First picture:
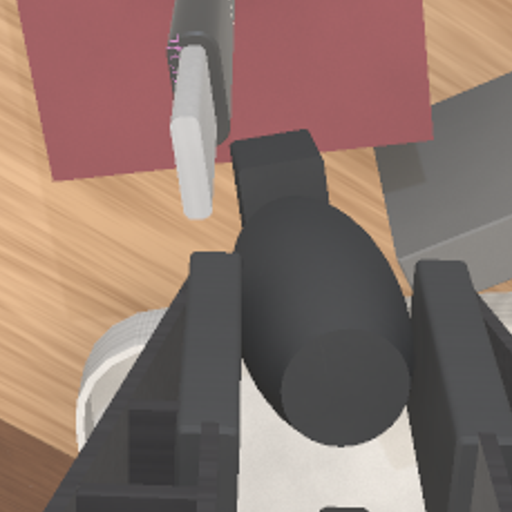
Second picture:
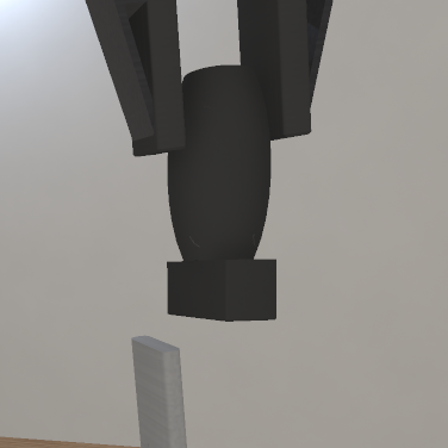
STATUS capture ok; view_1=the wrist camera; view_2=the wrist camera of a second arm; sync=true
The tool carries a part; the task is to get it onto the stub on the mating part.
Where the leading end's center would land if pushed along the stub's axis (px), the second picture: [219, 339]
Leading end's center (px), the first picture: [280, 212]
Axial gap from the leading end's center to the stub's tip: 5.0 mm
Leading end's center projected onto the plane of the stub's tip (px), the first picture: [279, 196]
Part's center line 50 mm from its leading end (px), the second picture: [217, 84]
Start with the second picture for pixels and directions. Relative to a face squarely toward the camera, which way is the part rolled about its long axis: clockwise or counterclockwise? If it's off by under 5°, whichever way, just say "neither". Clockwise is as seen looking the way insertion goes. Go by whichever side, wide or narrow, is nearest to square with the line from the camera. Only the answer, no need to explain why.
Counterclockwise
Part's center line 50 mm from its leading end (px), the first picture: [342, 379]
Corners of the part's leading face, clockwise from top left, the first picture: [228, 141], [308, 127], [329, 280], [252, 294]
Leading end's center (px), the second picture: [217, 316]
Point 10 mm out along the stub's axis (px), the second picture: [150, 299]
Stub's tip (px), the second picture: [154, 343]
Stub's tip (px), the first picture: [191, 169]
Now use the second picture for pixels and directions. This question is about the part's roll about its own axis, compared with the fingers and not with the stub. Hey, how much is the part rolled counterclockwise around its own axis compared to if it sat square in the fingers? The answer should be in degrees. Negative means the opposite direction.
10
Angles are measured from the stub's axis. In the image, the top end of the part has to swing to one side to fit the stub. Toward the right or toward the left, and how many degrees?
Toward the left, 4°
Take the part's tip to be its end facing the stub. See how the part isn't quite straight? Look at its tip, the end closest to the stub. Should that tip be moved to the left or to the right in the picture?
Right
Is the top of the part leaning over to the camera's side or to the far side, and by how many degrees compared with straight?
To the far side, 8 degrees.
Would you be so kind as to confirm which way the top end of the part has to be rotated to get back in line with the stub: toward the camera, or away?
Toward
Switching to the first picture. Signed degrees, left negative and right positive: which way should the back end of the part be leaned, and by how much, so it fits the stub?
-6°
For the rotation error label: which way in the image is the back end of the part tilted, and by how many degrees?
Right, 6°
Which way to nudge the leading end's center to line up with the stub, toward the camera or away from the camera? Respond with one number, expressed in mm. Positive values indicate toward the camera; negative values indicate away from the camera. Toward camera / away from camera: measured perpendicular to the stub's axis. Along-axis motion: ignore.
4.2
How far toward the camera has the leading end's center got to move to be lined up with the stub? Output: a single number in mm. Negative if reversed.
4.2
